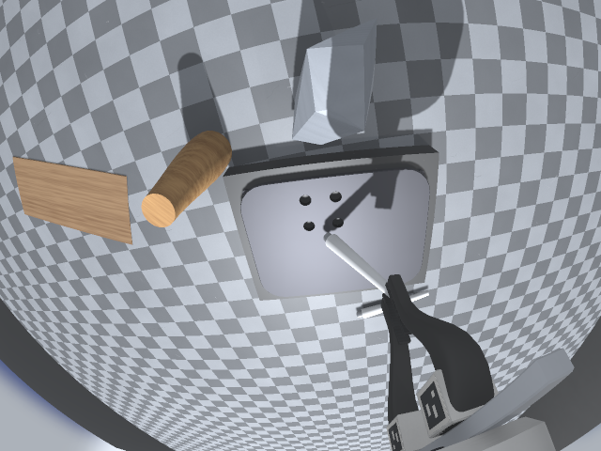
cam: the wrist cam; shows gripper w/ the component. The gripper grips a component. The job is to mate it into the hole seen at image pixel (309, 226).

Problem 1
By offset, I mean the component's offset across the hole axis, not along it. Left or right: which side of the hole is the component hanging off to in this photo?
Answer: right

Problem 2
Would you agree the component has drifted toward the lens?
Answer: No

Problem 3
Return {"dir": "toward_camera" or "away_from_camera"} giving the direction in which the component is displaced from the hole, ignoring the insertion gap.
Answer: {"dir": "away_from_camera"}

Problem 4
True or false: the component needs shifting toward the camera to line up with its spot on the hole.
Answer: True

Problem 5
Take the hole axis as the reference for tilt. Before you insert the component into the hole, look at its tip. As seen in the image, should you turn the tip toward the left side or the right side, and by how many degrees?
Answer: The right side, 29.3 degrees
